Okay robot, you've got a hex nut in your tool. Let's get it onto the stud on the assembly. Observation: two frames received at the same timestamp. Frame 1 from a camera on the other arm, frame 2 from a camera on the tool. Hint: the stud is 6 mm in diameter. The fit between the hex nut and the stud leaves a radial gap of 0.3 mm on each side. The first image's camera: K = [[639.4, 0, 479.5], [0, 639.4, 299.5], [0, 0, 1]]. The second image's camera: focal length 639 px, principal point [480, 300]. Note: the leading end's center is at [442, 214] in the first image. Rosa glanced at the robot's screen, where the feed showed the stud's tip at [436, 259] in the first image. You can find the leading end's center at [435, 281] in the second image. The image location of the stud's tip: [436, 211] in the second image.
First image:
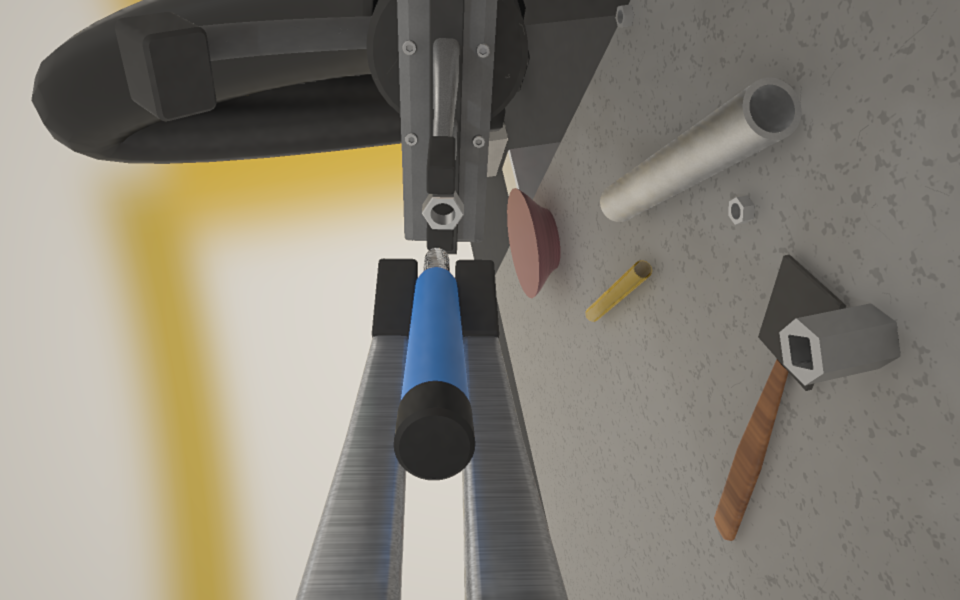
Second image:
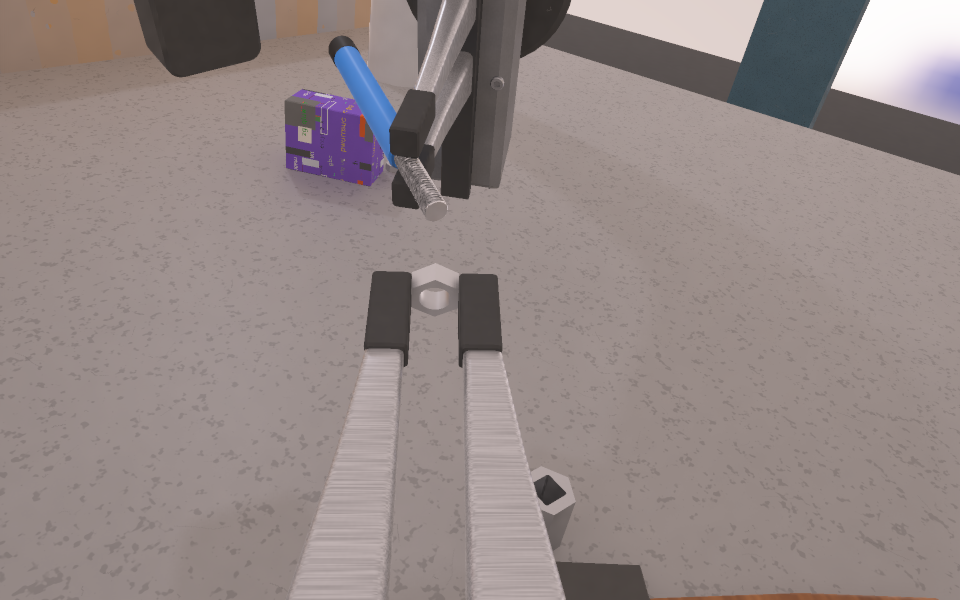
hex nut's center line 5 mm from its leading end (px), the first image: [443, 204]
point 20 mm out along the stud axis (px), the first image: [436, 242]
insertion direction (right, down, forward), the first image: [0.06, 0.29, -0.96]
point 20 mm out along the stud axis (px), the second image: [469, 267]
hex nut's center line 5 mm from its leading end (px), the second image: [434, 298]
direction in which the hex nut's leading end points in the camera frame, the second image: [-0.03, -0.73, 0.68]
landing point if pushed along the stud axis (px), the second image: [405, 223]
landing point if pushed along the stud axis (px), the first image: [443, 227]
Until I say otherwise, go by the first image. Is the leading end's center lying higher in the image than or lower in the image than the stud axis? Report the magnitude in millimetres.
7.6 mm higher
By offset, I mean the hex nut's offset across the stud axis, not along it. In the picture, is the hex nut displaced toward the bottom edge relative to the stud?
No
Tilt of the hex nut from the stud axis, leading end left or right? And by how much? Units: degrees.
2 degrees left
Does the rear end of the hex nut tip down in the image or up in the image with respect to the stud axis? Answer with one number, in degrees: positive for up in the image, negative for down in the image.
21
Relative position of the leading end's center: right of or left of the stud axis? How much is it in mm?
1.7 mm right
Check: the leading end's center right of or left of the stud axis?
right
